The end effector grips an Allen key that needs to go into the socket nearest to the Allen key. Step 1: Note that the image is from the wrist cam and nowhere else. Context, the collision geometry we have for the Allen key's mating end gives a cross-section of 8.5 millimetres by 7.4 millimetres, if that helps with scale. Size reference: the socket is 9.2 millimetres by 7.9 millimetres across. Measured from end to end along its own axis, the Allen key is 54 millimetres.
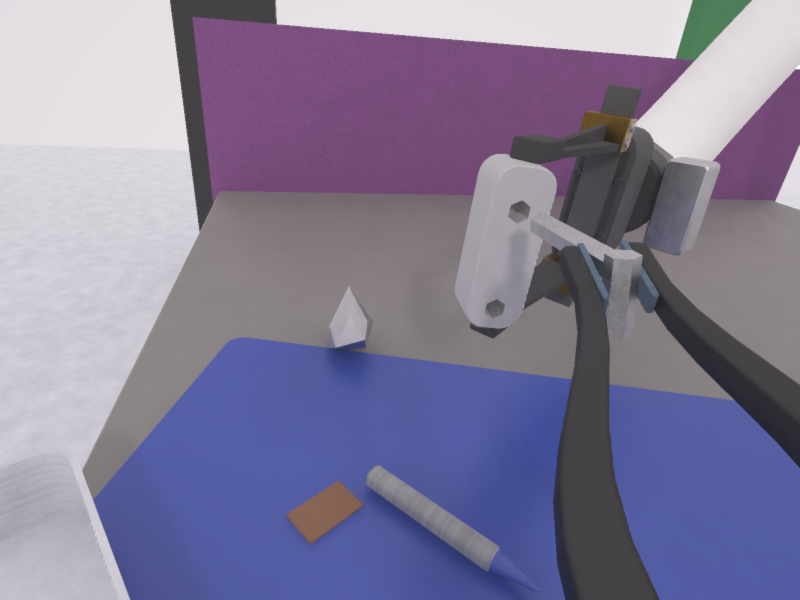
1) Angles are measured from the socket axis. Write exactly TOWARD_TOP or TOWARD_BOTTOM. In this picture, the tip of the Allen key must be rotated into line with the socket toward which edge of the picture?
TOWARD_TOP
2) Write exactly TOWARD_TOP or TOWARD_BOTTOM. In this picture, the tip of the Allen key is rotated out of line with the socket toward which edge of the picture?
TOWARD_BOTTOM
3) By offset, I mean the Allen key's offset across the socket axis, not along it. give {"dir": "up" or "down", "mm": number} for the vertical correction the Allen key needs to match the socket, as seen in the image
{"dir": "down", "mm": 1.7}
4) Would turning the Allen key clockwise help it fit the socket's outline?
Yes.
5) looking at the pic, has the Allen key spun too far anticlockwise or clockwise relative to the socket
anticlockwise
